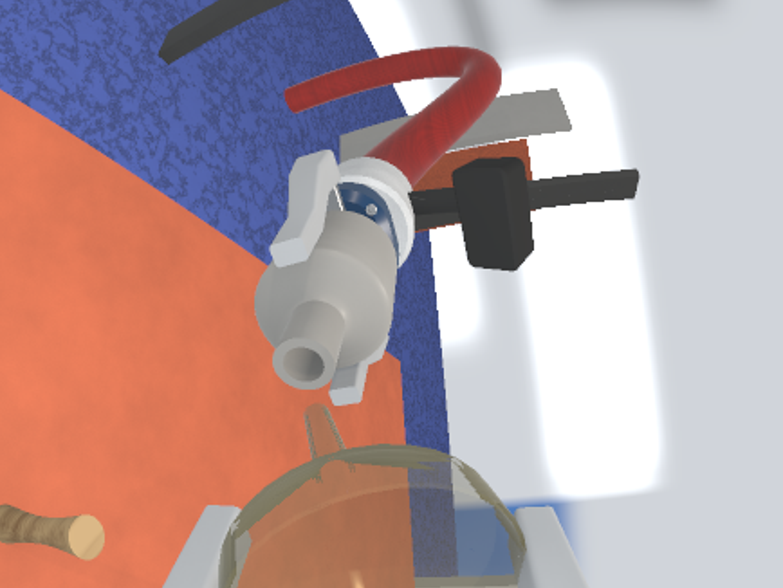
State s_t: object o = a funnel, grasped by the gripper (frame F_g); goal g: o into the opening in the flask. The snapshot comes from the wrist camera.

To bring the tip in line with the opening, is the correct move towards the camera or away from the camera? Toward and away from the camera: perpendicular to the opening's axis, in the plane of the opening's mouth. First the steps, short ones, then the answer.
Tip at (316, 414), opening at (303, 365)
Gap along the axis ≈ 11.1 mm
Pushed straight in, it lands at (322, 390)
Its miss has a component of 19.2 px away from the camera
Scale that way ≈ 2.55 px/mm
Offset = 19.2 / 2.55 = 7.5 mm
So: Towards
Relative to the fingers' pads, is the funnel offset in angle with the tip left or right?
Left
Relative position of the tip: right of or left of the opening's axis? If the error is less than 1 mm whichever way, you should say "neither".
Right
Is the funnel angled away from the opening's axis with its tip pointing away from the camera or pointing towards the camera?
Away
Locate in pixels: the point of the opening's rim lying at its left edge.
(283, 359)
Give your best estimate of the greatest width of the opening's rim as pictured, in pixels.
42
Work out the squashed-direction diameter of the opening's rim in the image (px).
33
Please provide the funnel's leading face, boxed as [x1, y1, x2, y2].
[303, 403, 329, 426]
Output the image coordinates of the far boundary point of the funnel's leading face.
(314, 426)
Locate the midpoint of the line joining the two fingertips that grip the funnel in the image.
(376, 530)
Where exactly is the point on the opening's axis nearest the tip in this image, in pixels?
(295, 388)
